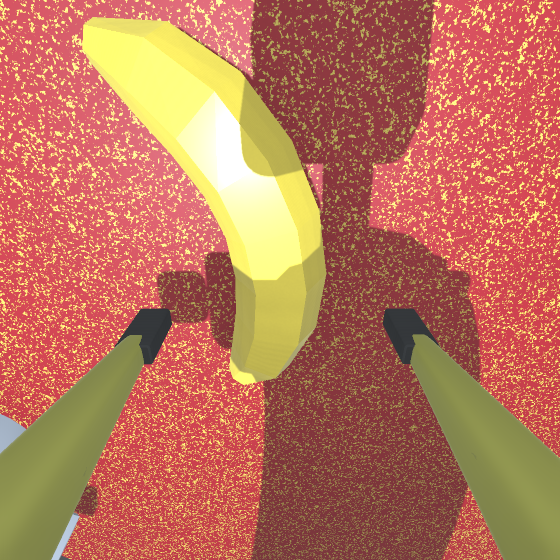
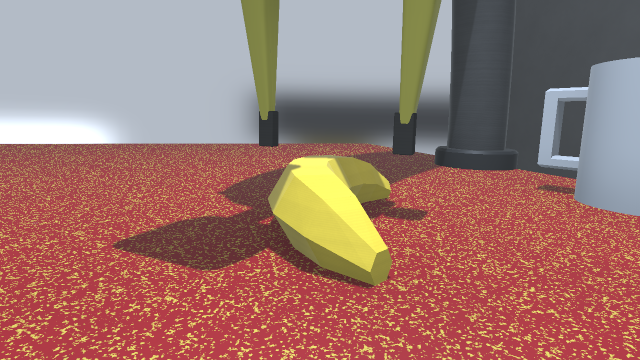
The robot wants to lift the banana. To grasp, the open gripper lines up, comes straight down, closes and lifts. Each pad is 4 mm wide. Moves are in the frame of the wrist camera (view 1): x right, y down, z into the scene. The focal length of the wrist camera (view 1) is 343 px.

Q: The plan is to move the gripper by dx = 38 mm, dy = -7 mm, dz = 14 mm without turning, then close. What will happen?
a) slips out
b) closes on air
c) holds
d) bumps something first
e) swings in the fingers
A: d
